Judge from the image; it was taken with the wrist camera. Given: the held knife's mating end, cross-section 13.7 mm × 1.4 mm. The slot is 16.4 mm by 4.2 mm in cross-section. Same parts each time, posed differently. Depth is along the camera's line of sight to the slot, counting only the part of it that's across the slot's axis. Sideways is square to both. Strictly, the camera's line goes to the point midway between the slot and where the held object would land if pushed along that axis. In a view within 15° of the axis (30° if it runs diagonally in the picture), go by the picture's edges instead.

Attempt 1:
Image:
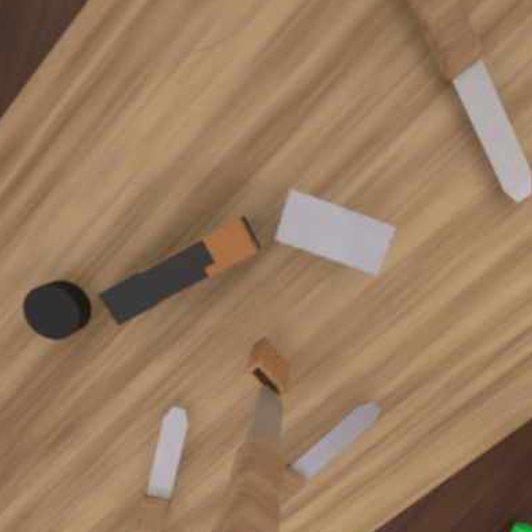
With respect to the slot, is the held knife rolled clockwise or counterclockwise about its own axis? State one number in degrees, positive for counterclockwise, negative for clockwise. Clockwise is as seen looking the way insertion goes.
7.3

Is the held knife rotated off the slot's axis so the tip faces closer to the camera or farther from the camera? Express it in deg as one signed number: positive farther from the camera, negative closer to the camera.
1.3

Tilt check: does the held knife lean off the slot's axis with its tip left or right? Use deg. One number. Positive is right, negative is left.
1.5

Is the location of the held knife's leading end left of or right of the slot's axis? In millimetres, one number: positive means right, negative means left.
3
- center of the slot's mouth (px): [266, 382]
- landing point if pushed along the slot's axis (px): [272, 390]
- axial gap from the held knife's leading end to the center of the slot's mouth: 1 mm

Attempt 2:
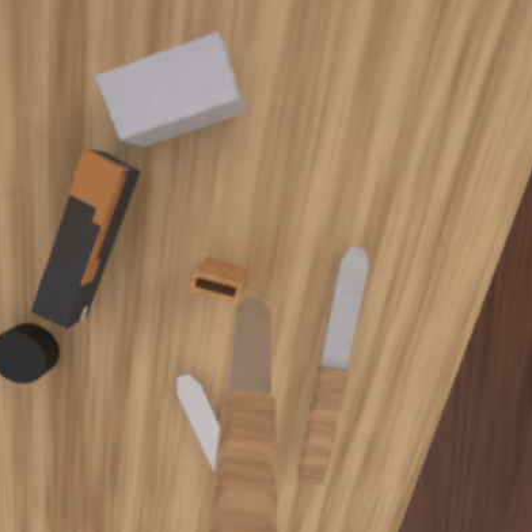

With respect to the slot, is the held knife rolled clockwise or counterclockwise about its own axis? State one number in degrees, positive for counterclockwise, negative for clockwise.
0.0

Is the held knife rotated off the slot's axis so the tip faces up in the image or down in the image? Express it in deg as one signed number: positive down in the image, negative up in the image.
-17.9

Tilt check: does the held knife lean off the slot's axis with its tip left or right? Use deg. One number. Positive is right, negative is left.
-0.9

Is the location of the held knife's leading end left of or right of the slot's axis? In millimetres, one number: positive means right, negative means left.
16
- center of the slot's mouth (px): [215, 287]
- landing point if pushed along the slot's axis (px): [255, 299]

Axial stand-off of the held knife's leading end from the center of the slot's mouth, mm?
Can't tell exactly from nearly end-on: roughly 0 to 5 mm. A side view would settle it.

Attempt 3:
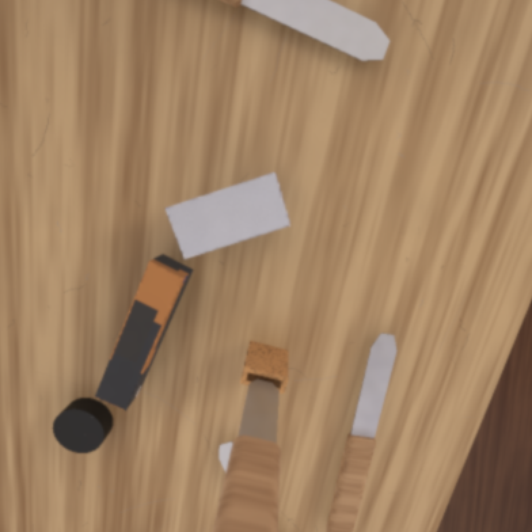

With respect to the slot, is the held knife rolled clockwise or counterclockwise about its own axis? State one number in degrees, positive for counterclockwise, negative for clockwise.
0.0

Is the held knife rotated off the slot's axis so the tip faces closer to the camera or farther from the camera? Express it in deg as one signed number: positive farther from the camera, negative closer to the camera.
0.3

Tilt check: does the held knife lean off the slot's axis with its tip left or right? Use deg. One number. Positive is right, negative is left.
0.5

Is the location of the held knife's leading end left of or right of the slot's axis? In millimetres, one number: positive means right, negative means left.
0
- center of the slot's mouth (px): [264, 380]
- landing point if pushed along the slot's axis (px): [264, 381]
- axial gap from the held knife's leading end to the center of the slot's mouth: 1 mm

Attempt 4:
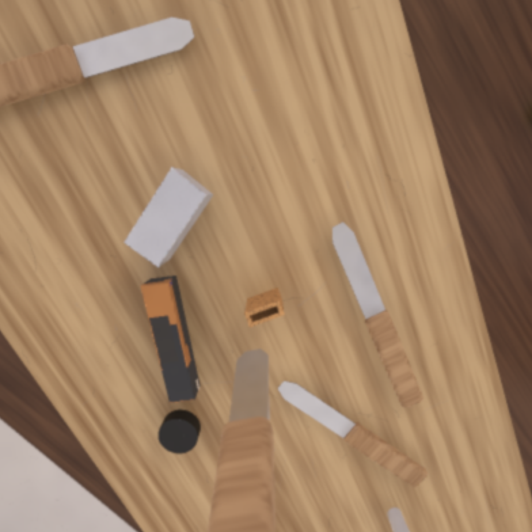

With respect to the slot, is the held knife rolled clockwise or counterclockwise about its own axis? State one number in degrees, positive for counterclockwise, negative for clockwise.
-9.2

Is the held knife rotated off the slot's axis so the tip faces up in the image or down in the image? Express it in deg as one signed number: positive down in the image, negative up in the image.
-7.1

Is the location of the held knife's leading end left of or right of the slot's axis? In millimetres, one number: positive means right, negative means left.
-4
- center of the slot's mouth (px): [264, 314]
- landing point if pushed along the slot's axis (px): [256, 316]

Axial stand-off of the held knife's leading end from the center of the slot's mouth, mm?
Can't tell exactly from nearly end-on: roughly 39 to 67 mm. A side view would settle it.

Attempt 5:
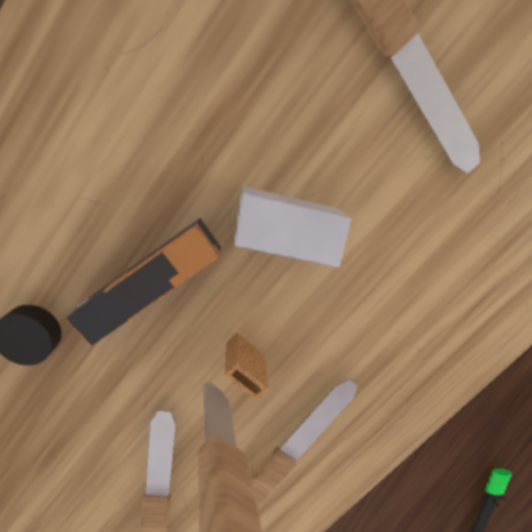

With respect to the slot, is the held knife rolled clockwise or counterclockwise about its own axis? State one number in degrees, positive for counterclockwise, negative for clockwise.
-0.3

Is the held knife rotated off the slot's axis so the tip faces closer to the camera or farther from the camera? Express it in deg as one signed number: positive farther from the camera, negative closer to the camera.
6.0

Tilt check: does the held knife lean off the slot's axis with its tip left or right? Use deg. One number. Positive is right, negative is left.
-4.8

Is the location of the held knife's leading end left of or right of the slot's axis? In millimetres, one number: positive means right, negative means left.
-14
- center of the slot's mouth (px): [246, 382]
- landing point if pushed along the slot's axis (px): [216, 378]
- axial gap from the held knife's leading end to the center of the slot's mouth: 9 mm

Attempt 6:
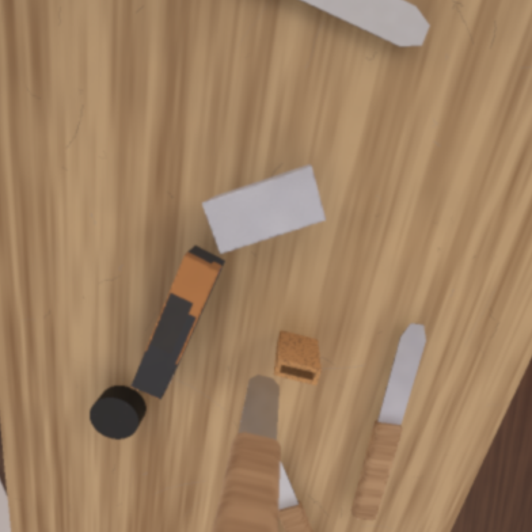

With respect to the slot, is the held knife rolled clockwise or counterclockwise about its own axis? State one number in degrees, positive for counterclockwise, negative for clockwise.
-0.5

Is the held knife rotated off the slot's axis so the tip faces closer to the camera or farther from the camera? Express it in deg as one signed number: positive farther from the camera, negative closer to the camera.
2.9

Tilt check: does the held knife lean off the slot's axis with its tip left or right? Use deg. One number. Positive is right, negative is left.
-0.4

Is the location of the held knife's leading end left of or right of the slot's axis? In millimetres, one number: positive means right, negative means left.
-15
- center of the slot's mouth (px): [297, 372]
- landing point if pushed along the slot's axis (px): [265, 371]
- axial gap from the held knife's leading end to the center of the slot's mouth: 6 mm

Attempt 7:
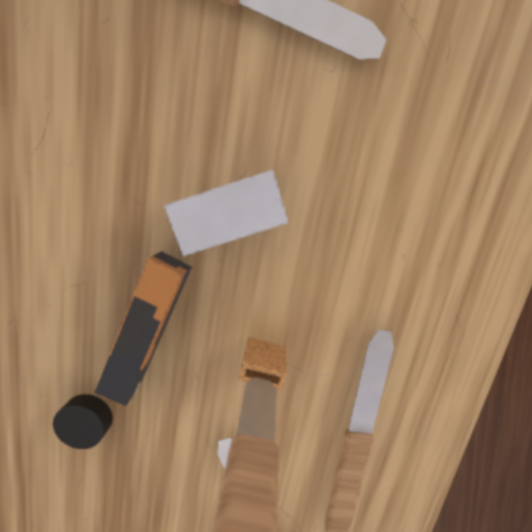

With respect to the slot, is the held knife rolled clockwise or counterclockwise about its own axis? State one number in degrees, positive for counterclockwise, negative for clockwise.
0.0

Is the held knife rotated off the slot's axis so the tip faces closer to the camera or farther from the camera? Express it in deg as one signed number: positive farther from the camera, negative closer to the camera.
0.0

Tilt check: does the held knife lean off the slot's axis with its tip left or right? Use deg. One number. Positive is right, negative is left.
0.0

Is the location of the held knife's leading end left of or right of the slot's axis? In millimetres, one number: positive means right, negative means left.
0
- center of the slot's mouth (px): [262, 376]
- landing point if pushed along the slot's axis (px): [262, 376]
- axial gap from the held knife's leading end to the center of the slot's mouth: 4 mm

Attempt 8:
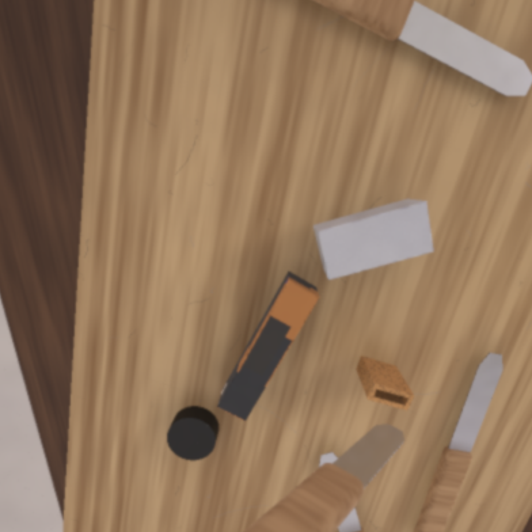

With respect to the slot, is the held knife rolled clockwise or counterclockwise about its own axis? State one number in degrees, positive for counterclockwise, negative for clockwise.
-0.3

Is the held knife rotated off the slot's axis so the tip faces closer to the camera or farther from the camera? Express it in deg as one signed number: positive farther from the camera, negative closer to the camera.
22.0

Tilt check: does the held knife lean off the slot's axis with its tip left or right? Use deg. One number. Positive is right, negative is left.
21.9

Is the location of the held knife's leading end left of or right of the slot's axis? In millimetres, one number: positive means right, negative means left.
-4
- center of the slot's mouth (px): [391, 397]
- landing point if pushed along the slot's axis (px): [385, 407]
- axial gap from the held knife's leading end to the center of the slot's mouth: 21 mm
